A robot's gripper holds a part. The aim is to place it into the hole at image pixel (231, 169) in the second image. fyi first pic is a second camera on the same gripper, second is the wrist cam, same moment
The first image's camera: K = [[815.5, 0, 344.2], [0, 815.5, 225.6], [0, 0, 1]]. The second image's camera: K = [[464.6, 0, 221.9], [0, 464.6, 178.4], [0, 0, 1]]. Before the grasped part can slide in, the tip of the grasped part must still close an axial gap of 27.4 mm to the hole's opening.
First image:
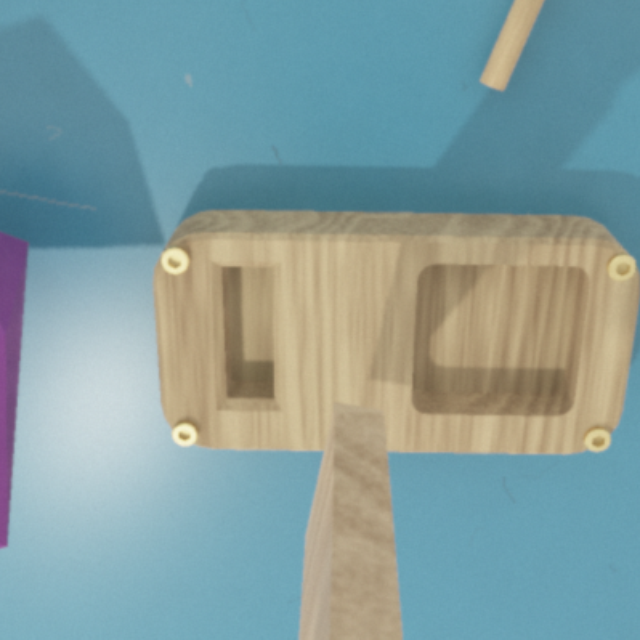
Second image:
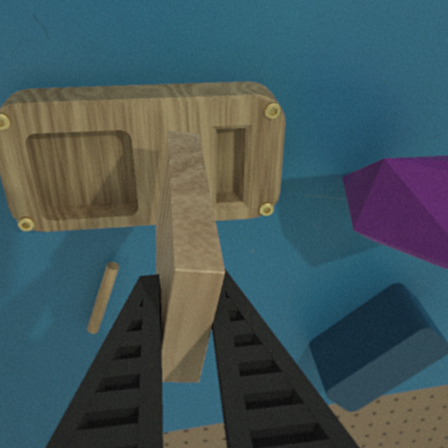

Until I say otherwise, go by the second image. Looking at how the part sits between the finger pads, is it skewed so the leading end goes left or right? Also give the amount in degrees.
0 degrees
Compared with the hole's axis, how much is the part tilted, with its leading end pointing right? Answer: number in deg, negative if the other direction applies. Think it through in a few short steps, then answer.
Leading end at (176, 176)
50 mm back along its center line: (185, 292)
If it were straight, that would be at (185, 292)
The difference has a component of 0.0 px right
At about 4.73 px/mm, that's 0.0 / 4.73 = 0.0 mm
Its rear end leans asin(0.0 / 50) = 0° that way
Final answer: 0
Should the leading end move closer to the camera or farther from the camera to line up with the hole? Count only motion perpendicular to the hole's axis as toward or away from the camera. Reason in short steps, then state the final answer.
The second image: leading end at (176, 176), hole at (231, 169)
The first image: leading end at (343, 473), hole at (248, 338)
Let g be the gap along the axis, d the offset away from the second image's camera, and s the offset to the right in the second image
s ≈ -18.4 mm
In the second image it looks -2.5 mm out along the axis: 0.5 g + 0.86 d + 0.09 s = -2.5
In the first image it looks 20.5 mm out along the axis: 0.47 g - 0.82 d + 0.33 s = 20.5
Solving: g = 27.2 mm, d = -16.8 mm
Final answer: farther
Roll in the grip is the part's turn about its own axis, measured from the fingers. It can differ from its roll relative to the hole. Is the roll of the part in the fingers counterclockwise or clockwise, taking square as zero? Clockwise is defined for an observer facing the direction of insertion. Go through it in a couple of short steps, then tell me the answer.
Across its leading end, its midline runs from (161, 175) to (191, 178)
Square in the fingers, that would run from (161, 177) to (191, 175)
So it's rolled about 11° clockwise
Final answer: clockwise
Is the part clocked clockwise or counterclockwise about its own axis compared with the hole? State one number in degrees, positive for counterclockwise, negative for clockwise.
-10
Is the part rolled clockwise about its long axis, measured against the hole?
yes
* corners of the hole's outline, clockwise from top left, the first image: (220, 270), (272, 270), (273, 403), (225, 403)
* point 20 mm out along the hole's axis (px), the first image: (236, 387)
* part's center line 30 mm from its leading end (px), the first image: (343, 595)
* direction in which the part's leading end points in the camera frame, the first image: [0.00, -0.34, 0.94]
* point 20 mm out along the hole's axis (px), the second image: (239, 197)
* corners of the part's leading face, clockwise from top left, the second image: (167, 129), (199, 133), (184, 218), (156, 216)
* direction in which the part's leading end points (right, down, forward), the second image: [-0.12, -0.49, 0.86]
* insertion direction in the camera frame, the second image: [-0.12, -0.49, 0.86]
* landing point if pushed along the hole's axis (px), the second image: (173, 139)
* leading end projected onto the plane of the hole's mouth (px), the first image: (343, 396)
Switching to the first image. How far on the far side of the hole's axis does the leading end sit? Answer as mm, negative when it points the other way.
11.5
